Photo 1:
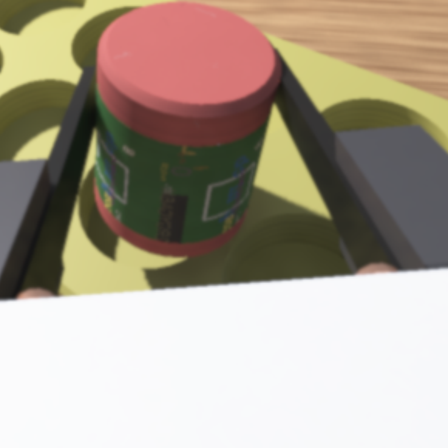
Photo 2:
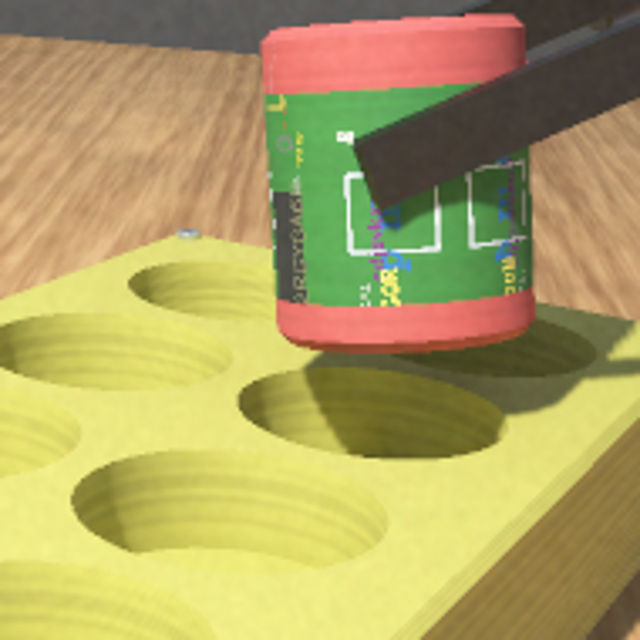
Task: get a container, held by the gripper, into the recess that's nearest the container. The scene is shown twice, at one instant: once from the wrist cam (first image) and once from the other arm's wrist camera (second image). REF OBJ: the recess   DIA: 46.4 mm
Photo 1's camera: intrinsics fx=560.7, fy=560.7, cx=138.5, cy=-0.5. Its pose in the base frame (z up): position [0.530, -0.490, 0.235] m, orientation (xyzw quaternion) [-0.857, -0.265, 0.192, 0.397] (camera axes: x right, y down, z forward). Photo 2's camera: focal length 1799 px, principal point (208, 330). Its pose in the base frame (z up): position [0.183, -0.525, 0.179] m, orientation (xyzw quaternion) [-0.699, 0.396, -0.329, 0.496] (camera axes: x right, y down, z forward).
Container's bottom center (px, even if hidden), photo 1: (170, 192)
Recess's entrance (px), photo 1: (150, 195)
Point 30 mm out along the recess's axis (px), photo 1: (138, 135)
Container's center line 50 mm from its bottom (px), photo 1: (188, 57)
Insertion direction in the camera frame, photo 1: [0.12, 0.78, 0.61]
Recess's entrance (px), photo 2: (372, 410)
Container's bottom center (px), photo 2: (405, 334)
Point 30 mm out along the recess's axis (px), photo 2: (389, 240)
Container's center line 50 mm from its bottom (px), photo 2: (392, 43)
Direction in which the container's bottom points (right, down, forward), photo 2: [0.06, 0.99, 0.14]
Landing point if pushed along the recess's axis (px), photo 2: (399, 396)
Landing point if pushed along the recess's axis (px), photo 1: (174, 213)

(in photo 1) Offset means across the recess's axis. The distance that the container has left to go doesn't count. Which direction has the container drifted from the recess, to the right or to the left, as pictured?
It has drifted to the right.

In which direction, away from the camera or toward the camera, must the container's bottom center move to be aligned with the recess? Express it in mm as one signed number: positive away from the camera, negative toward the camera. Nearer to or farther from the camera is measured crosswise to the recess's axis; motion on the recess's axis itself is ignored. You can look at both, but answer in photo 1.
7.6

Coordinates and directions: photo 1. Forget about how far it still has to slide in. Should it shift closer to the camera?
No

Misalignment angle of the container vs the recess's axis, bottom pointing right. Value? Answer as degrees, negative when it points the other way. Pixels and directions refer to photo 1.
-11

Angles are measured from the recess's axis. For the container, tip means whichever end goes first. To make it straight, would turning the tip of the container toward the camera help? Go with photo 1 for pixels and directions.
No

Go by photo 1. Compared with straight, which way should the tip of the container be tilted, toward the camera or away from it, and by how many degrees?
Away from the camera, 5°
